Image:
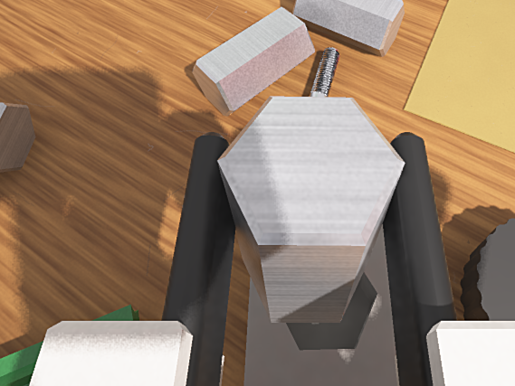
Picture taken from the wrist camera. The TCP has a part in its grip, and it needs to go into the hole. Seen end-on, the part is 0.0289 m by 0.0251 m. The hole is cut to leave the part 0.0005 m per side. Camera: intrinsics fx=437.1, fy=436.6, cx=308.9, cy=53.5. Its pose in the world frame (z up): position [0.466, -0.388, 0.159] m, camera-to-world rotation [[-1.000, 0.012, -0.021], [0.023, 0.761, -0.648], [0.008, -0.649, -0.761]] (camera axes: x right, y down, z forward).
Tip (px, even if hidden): [305, 261]
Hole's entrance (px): [325, 294]
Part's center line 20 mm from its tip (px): [307, 227]
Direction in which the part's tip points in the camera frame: [-0.03, 0.68, 0.73]
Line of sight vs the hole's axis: 12 degrees

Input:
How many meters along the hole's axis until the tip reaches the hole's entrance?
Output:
Can't tell exactly from nearly end-on: roughly 0.0230 to 0.0380 m. A side view would settle it.
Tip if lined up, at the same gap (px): [330, 262]
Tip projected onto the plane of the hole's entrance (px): [305, 293]

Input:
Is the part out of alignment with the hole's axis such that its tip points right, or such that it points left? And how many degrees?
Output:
1 degree left

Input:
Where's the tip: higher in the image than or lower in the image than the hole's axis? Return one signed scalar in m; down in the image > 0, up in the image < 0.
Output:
-0.0003

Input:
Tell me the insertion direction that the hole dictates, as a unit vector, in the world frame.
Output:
[0.00, 0.00, -1.00]

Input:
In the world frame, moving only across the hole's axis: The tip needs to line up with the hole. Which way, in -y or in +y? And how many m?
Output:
0.0004 m +y

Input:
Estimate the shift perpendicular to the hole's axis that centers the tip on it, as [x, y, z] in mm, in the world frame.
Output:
[-5.7, 0.4, 0.0]

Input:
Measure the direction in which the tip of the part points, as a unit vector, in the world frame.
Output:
[0.02, 0.05, -1.00]

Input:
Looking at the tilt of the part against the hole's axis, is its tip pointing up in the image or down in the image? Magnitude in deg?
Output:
3 degrees down
